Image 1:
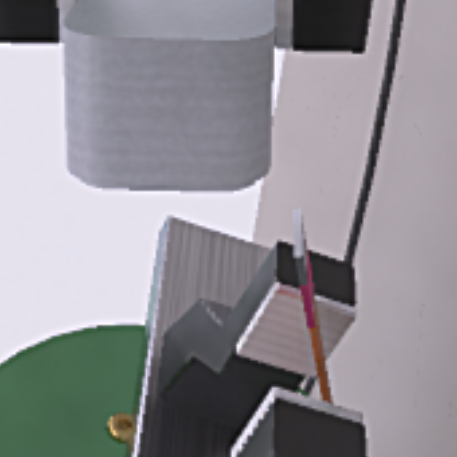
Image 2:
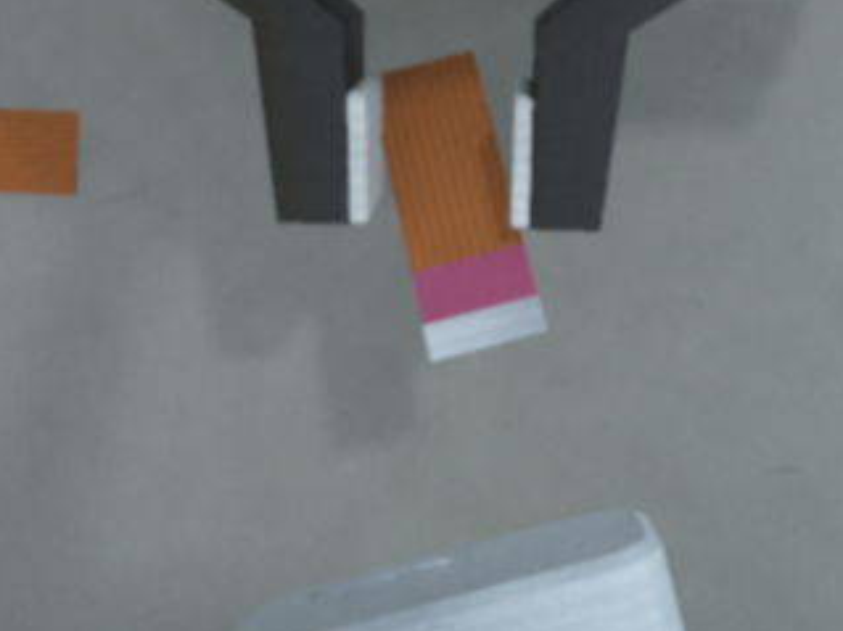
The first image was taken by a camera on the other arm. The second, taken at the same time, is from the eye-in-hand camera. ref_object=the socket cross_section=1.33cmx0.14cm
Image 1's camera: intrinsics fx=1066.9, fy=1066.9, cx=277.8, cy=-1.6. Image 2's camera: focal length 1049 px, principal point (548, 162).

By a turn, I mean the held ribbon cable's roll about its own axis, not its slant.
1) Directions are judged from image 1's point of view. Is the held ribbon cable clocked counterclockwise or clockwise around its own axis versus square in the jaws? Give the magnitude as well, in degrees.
counterclockwise, 3°

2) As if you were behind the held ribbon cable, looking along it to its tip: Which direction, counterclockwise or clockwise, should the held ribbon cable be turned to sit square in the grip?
counterclockwise

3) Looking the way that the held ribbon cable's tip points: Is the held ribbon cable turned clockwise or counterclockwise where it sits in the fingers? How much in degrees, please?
clockwise, 3°
